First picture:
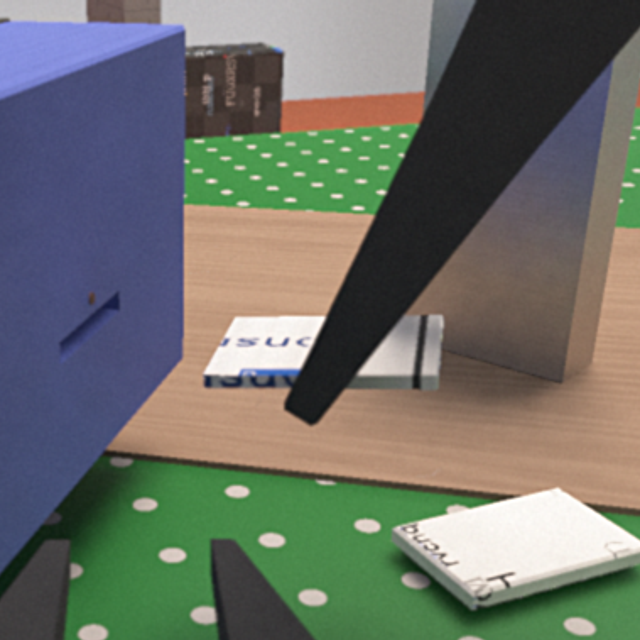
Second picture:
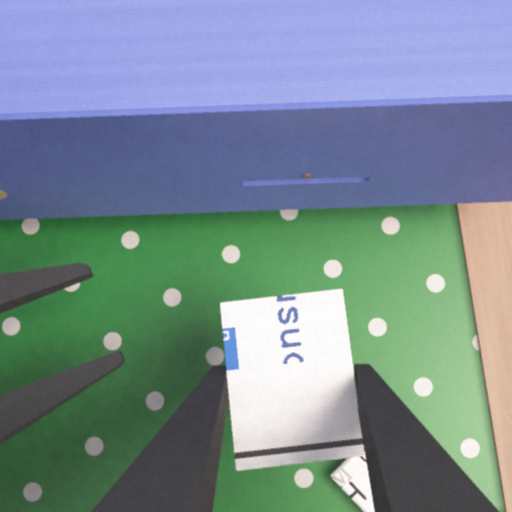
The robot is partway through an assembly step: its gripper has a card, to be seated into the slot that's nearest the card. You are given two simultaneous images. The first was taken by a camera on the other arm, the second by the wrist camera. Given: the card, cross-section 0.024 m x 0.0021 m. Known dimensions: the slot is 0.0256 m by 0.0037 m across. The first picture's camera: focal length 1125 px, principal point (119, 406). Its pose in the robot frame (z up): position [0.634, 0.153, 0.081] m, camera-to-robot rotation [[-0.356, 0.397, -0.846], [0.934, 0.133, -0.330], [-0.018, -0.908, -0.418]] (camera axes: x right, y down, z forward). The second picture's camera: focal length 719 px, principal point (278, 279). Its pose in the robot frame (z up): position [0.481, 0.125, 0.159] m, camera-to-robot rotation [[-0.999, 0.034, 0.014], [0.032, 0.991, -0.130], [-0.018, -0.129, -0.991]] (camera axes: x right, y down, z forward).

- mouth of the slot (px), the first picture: (91, 325)
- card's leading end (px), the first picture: (220, 350)
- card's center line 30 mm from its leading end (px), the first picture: (426, 350)
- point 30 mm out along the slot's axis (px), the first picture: (272, 346)
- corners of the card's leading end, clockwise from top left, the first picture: (234, 317), (235, 329), (203, 388), (202, 374)
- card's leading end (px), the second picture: (281, 296)
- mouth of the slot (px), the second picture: (305, 181)
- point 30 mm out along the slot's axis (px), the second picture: (311, 329)
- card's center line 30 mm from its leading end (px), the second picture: (299, 452)
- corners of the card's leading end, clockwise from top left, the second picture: (220, 302), (342, 288), (341, 290), (221, 304)
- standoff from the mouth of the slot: 23.3 mm
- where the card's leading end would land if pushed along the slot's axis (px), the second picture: (277, 181)
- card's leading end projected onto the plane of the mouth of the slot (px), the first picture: (77, 333)

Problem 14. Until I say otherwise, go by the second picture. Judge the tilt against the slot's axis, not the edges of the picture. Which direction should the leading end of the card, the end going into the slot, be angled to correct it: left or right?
right

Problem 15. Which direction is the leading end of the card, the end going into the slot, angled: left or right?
left

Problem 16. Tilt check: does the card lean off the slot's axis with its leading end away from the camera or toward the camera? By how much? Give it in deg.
away, 6°

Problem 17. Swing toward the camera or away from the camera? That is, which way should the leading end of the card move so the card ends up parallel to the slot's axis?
toward

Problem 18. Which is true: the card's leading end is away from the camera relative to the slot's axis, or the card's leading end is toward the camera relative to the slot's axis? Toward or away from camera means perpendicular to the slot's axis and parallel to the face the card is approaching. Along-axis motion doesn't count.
toward

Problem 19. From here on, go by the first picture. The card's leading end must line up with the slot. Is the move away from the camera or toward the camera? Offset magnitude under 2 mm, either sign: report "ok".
away

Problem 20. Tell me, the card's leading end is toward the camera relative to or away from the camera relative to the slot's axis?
toward
